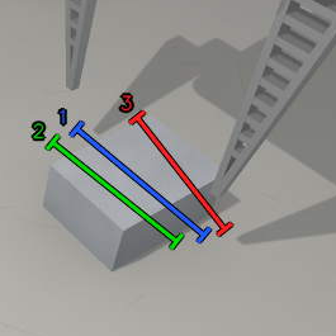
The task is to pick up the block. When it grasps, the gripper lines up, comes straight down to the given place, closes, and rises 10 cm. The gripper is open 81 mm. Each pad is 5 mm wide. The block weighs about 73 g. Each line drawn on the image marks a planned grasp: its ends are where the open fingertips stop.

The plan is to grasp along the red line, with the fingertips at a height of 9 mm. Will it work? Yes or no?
No
